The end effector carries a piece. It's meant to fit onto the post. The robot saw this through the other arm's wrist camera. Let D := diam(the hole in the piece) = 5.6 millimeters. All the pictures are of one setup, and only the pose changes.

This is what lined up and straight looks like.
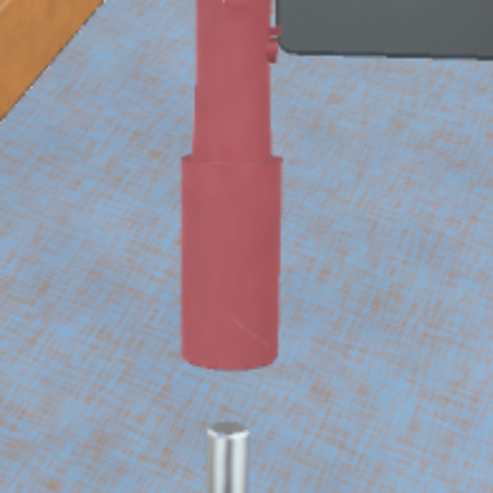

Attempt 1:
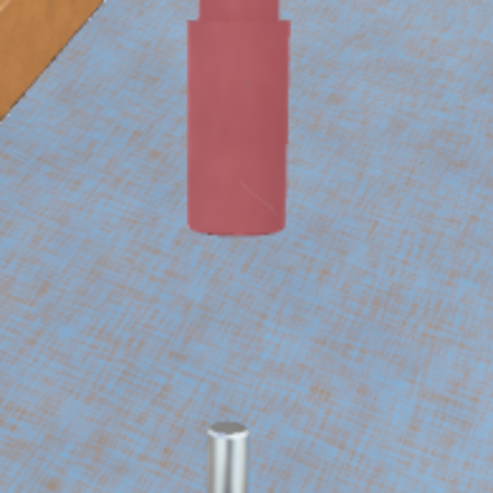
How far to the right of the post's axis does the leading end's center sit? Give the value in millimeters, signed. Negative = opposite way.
0.6
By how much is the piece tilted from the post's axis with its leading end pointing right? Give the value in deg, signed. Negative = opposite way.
0
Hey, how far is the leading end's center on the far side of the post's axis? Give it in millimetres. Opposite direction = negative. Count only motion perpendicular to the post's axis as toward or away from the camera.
1.7
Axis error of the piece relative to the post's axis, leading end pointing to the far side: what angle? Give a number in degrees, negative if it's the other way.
0

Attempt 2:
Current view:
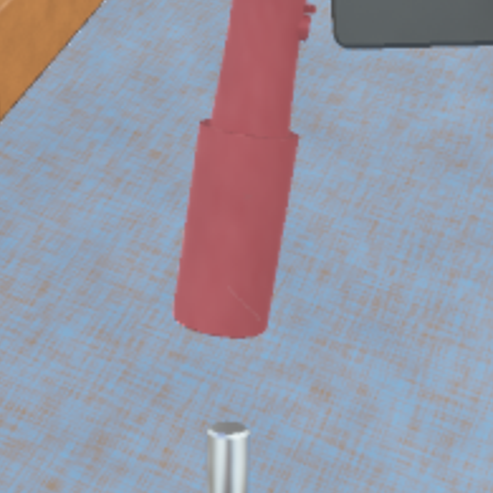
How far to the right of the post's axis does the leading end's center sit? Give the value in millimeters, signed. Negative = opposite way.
-1.2
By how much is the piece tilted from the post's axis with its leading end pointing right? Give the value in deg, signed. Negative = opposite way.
-8
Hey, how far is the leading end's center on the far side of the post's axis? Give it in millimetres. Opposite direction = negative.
3.1
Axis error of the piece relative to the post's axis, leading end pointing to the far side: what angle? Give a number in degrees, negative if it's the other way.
3

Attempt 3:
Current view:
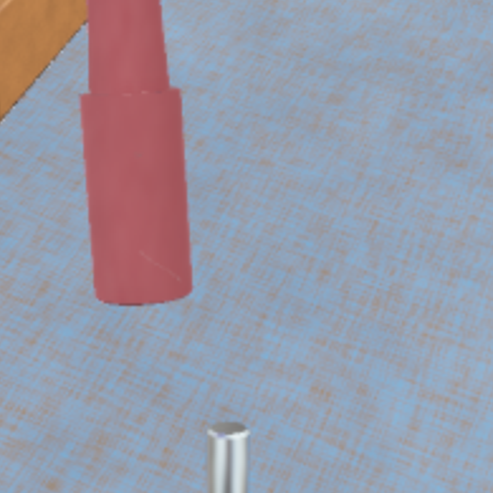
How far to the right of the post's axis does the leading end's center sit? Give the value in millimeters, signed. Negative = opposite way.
-10.0
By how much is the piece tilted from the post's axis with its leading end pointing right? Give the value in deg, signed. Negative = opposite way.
4
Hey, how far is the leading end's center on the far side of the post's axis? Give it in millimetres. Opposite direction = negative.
0.4
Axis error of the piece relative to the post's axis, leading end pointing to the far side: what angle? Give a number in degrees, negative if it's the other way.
-1

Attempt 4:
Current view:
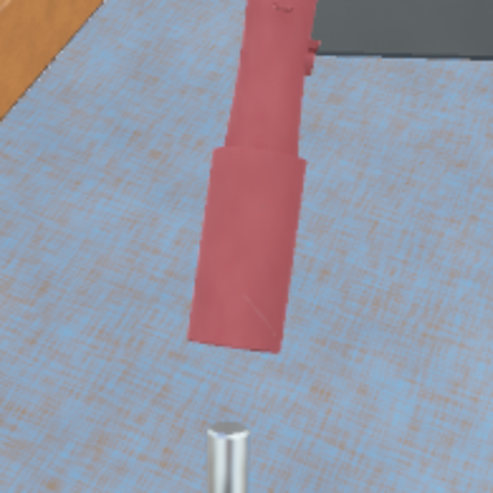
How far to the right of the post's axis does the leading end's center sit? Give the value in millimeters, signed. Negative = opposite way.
0.5
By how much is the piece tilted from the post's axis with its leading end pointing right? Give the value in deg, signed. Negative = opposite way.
-7
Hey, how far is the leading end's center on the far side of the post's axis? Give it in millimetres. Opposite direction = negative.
4.0
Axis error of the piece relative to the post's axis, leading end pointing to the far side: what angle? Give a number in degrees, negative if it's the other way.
-15

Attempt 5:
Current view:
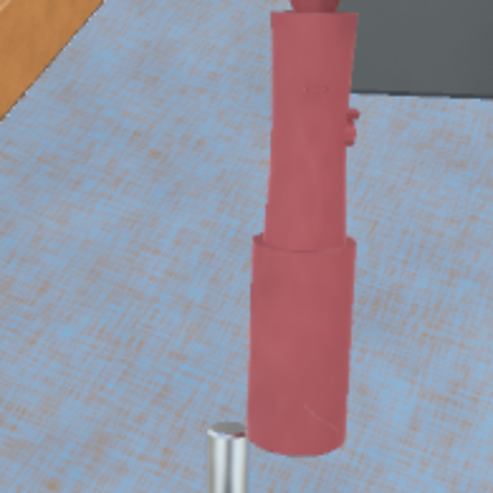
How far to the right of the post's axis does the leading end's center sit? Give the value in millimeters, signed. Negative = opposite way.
7.9
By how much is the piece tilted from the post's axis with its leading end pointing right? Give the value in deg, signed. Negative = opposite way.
-1
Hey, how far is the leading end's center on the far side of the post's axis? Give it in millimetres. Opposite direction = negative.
-3.3
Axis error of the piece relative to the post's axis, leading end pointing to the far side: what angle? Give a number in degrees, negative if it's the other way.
2

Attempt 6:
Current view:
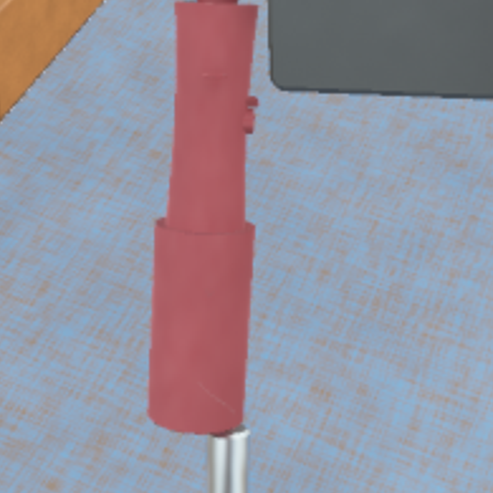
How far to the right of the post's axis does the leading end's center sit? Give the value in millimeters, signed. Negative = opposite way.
-4.0
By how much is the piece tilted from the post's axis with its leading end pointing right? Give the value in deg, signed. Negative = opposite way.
-3
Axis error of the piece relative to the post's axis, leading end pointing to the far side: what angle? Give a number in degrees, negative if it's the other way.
1

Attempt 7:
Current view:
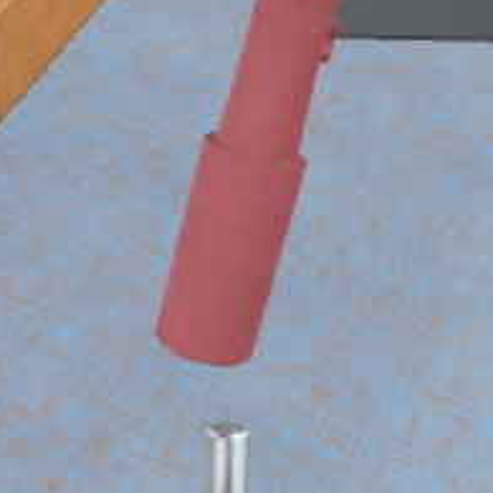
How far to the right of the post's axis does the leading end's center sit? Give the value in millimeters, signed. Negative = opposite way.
-3.1
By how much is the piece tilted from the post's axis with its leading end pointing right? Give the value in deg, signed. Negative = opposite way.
-14
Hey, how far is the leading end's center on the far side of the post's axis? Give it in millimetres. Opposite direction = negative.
-4.0
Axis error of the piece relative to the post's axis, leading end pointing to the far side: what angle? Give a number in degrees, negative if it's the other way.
6
